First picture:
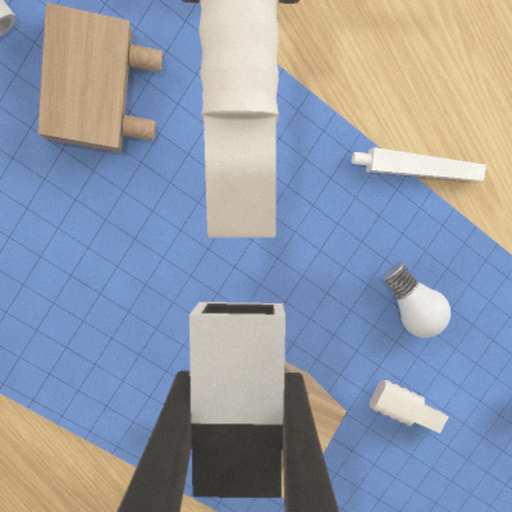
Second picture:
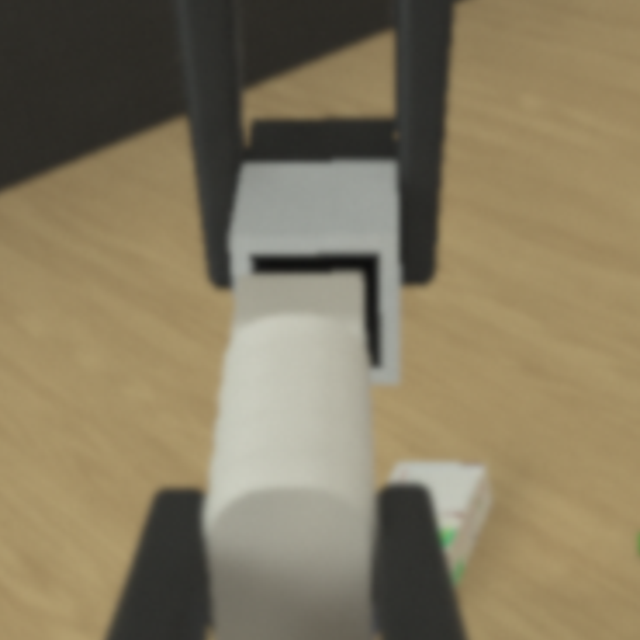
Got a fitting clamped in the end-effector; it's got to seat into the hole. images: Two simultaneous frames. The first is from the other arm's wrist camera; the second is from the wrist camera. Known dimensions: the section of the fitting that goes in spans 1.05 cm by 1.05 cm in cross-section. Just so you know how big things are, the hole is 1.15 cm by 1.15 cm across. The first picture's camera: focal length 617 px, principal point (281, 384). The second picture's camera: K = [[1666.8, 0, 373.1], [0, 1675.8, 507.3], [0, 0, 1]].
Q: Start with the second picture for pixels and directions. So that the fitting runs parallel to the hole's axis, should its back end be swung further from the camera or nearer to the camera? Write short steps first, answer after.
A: If it were straight, the fitting would be seen about 26° from end-on
It's seen about 24° from end-on
Its back end leans 26 - 24 = 2° nearer to the camera, so its tip points further from the camera
So: further
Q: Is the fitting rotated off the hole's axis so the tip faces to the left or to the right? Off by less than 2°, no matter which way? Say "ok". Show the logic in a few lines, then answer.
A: Tip at (302, 328)
30 mm back along its center line: (295, 502)
If it were straight, that would be at (287, 515)
The difference has a component of 6.8 px to the right
At about 13.91 px/mm, that's 6.8 / 13.91 = 0.5 mm
Its back end leans asin(0.5 / 30) = 1° that way, so its tip points to the left
So: ok
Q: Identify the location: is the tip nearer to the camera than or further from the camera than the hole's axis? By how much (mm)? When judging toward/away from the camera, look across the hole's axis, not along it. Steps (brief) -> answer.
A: The second picture: tip at (302, 328), hole at (317, 312)
The first picture: tip at (243, 235), hole at (239, 308)
Let g be the gap along the axis, d the offset away from the second picture's camera, and s the offset to the right in the second picture
s ≈ -1.2 mm
In the second picture it looks 1.5 mm out along the axis: 0.44 g + 0.9 d + 0.01 s = 1.5
In the first picture it looks 11.8 mm out along the axis: 0.99 g + 0.14 d + 0.02 s = 11.8
Solving: g = 12.6 mm, d = -4.5 mm
So: 4.5 mm nearer
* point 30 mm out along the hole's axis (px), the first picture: (240, 124)
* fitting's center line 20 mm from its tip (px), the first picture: (241, 100)
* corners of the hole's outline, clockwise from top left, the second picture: (253, 257), (376, 255), (378, 365), (260, 367)
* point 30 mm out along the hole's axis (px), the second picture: (306, 477)
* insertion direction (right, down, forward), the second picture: [0.00, -0.54, 0.84]
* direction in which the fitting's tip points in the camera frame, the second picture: [-0.02, -0.51, 0.86]
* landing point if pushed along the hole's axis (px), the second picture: (307, 268)
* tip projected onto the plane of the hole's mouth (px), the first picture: (242, 312)
